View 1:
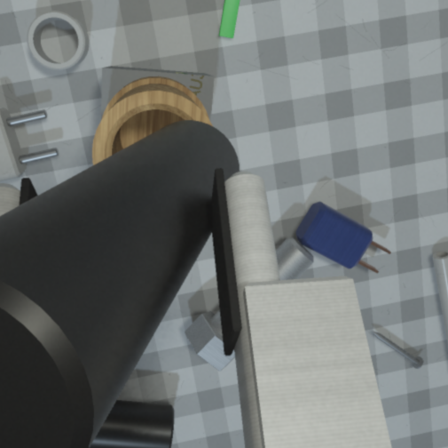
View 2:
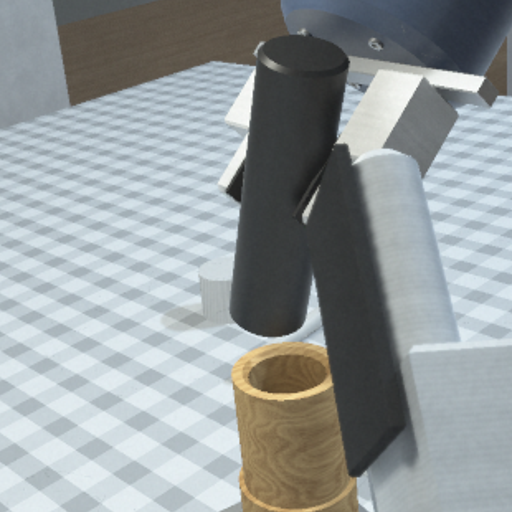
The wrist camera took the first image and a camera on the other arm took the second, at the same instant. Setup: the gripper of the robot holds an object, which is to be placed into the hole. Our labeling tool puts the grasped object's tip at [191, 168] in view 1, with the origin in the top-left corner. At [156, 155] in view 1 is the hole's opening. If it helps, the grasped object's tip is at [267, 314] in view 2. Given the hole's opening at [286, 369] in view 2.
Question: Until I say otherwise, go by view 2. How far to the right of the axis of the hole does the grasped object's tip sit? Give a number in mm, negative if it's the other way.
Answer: -4.9
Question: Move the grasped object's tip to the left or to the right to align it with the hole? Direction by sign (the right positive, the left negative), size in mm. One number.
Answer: +4.9
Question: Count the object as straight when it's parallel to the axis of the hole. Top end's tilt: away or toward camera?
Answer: toward
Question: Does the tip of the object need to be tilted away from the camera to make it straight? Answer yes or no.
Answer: no
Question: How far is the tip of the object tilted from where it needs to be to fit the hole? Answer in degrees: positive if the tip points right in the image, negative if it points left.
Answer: -11°
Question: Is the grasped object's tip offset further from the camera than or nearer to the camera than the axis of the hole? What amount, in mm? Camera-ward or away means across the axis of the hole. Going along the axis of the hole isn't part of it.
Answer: further, 8.4 mm
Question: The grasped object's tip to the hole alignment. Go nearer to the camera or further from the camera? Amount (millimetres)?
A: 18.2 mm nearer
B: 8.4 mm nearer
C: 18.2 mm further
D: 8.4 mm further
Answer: B
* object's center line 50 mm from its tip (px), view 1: [132, 227]
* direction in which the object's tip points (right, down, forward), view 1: [0.19, -0.28, 0.94]
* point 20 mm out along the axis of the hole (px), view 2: [281, 319]
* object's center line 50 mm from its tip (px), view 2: [283, 198]
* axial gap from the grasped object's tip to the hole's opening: 18.2 mm
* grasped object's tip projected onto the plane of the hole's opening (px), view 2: [271, 358]
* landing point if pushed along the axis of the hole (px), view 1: [187, 156]
